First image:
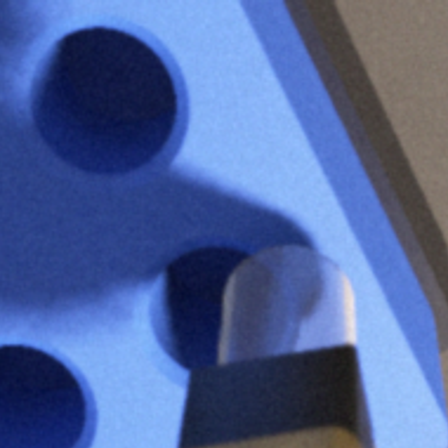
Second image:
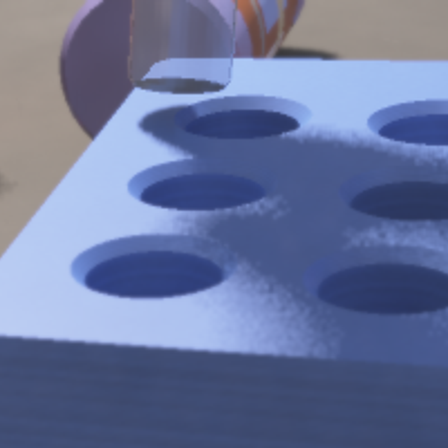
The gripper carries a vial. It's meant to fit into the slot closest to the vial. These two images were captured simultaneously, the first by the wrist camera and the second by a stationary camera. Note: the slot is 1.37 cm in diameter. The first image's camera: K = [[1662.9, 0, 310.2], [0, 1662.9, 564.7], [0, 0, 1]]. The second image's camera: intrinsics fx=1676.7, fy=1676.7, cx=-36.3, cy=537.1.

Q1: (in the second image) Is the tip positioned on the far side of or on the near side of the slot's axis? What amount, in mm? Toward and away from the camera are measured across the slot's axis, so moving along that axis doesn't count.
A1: 2.0 mm to the far side

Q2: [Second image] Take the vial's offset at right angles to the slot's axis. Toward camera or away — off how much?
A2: 2.0 mm away from the camera.
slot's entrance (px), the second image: (242, 116)
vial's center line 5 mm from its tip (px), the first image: (288, 325)
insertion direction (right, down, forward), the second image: [0.08, 0.85, 0.52]
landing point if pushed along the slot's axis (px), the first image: (289, 288)

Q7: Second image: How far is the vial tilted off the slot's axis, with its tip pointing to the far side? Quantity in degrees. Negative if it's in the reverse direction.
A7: -7.3
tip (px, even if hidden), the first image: (288, 300)
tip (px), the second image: (179, 85)
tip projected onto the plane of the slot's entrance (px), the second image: (179, 113)
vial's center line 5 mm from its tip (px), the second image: (181, 42)
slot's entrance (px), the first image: (217, 318)

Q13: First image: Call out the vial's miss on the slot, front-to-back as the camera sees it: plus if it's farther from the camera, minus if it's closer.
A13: -4.1 mm

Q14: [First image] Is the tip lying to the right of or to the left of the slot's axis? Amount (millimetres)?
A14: 6.6 mm right

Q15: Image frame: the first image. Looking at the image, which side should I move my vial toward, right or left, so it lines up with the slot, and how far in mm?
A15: Left, 6.6 mm
